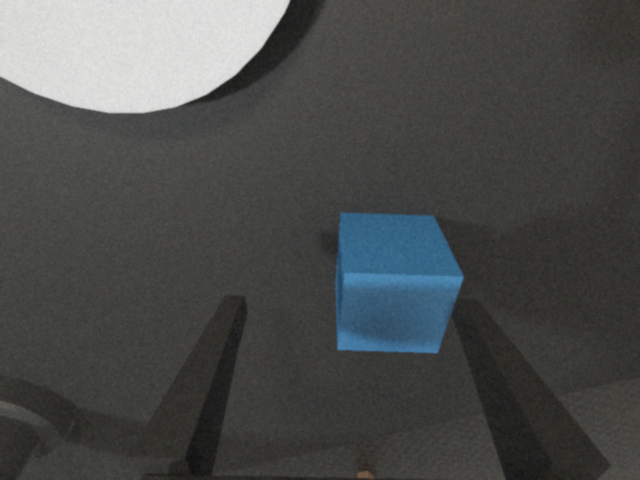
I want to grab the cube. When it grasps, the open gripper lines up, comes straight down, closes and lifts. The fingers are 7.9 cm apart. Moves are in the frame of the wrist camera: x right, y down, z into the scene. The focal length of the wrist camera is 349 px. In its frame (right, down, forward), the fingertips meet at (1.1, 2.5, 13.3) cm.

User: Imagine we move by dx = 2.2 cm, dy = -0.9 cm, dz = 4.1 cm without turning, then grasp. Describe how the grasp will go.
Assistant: It's held firmly, and lifts cleanly.

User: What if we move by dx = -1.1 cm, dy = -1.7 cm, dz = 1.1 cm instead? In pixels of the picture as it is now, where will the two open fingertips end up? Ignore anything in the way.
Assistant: (226, 257) and (417, 259)

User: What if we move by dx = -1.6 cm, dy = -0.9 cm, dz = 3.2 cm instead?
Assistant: (227, 273) and (394, 275)

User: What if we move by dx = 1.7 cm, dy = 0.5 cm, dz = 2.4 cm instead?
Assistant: (295, 305) and (470, 307)

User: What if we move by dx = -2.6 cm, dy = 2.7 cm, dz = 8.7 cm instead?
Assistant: (233, 321) and (358, 322)

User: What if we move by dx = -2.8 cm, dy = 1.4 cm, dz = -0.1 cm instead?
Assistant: (172, 341) and (380, 344)

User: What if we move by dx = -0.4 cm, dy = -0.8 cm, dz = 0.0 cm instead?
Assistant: (236, 282) and (443, 284)

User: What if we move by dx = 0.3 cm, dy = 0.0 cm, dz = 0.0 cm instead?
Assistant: (253, 304) and (460, 306)

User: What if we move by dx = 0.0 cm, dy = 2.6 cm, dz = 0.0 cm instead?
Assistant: (246, 371) and (453, 374)
